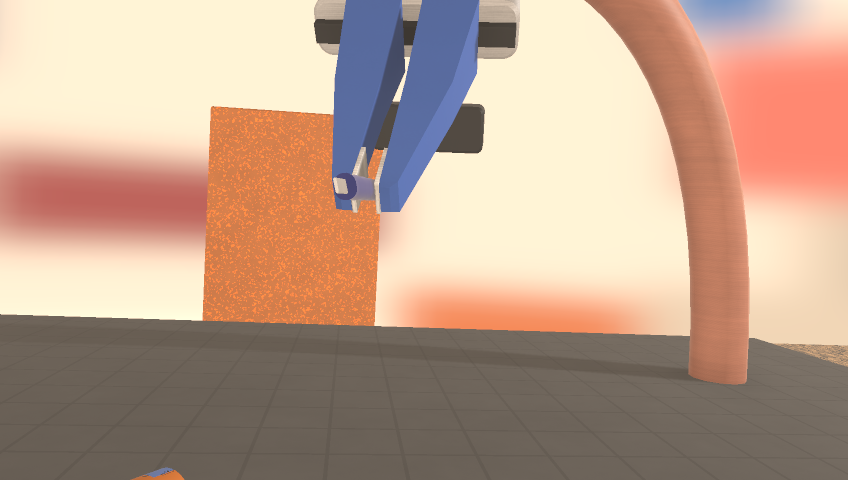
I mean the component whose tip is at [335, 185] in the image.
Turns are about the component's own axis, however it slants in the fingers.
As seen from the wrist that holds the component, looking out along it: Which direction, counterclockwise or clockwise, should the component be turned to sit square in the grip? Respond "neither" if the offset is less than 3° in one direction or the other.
Counterclockwise
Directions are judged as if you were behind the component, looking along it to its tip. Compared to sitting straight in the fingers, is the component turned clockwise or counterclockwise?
Clockwise
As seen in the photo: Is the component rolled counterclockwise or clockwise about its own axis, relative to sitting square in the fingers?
Counterclockwise
